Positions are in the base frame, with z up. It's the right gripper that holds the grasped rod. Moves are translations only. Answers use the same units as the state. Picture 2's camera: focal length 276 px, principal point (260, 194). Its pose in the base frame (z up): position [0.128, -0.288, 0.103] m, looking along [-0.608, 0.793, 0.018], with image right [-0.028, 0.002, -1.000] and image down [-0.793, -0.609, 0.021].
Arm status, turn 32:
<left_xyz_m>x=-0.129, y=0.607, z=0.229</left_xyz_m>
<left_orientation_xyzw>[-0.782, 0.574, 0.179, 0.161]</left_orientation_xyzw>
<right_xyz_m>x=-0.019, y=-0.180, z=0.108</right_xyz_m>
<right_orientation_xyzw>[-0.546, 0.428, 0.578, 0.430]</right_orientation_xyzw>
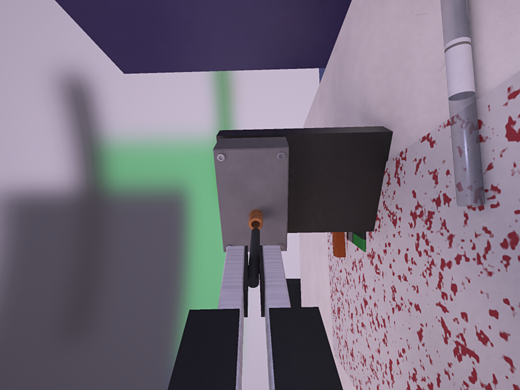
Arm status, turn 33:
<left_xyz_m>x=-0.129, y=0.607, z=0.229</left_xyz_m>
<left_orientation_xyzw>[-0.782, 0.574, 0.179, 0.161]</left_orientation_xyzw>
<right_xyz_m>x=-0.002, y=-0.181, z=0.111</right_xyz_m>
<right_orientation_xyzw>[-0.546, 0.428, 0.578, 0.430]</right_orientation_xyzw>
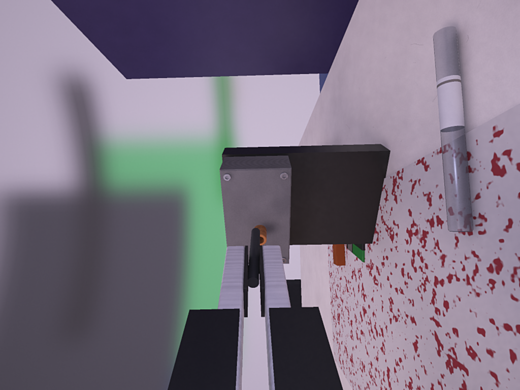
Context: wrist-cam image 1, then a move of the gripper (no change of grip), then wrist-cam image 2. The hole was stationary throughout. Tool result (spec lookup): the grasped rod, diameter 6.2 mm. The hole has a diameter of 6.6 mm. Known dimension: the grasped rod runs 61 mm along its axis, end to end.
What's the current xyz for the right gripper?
x=-0.002, y=-0.181, z=0.111

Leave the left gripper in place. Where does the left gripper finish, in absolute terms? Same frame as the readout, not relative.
x=-0.129, y=0.607, z=0.229

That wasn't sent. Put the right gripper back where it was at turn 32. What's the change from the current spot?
x=-0.017, y=0.001, z=-0.003
